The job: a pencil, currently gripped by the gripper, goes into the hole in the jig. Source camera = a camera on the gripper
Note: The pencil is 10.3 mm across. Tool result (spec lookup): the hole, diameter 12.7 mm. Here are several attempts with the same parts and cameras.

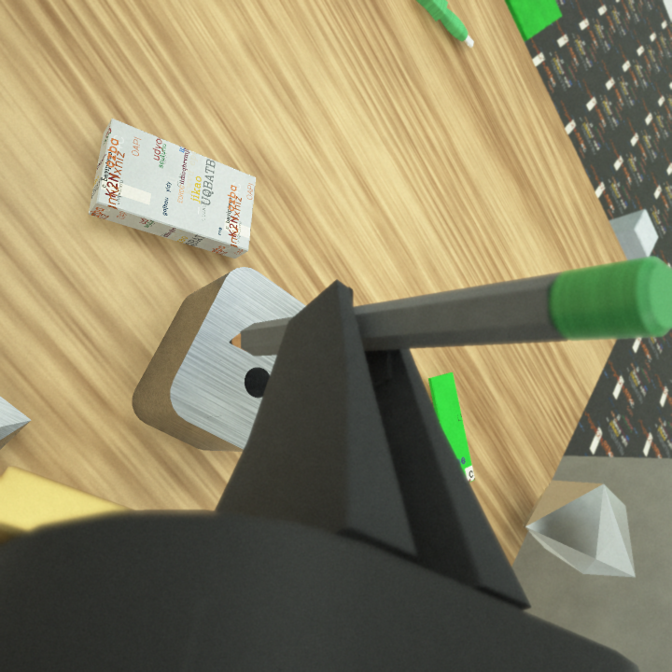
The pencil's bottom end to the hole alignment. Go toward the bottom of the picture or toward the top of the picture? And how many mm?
Down, 16.9 mm
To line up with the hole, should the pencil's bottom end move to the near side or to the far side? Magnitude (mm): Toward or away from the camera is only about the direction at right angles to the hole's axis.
Far side, 23.2 mm
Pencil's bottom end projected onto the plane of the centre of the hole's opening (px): (196, 353)
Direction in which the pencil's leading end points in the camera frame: [-0.57, 0.06, 0.82]
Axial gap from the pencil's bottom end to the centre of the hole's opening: 29.1 mm

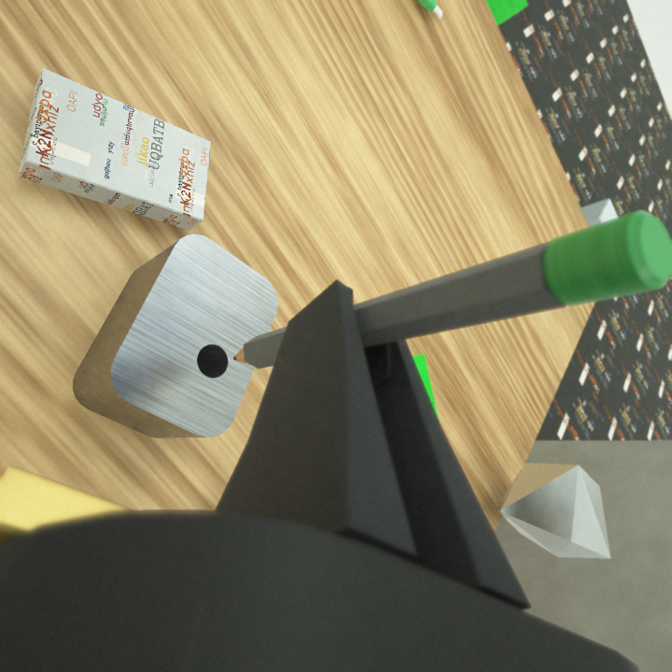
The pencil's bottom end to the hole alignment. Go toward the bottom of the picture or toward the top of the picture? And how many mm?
Up, 0.9 mm
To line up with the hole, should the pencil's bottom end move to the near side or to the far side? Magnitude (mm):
Far side, 2.8 mm
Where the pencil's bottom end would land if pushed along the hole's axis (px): (206, 365)
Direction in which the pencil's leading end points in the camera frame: [-0.55, 0.15, 0.82]
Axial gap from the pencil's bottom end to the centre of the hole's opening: 20.4 mm

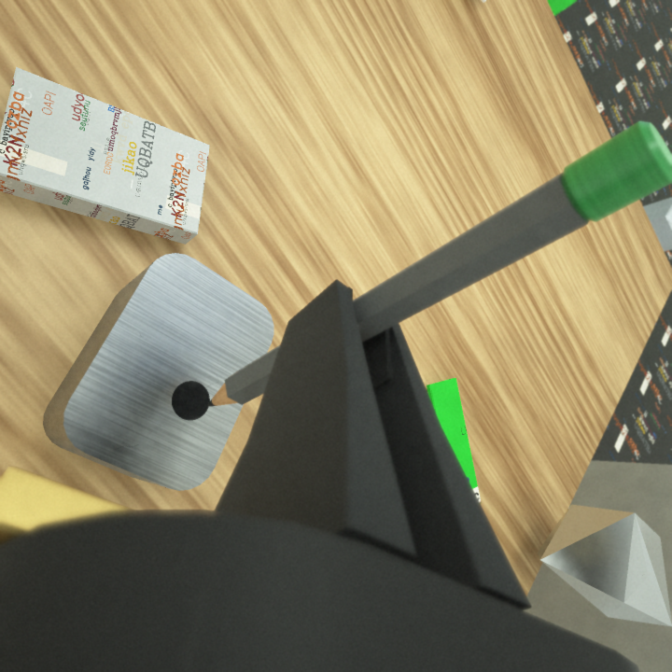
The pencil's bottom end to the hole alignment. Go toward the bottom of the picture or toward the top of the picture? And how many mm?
Up, 2.0 mm
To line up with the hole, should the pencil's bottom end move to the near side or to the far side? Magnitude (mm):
Near side, 4.0 mm
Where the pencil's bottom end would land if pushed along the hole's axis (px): (203, 405)
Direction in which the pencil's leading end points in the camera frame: [-0.65, 0.37, 0.66]
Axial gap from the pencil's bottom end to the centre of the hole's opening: 5.0 mm
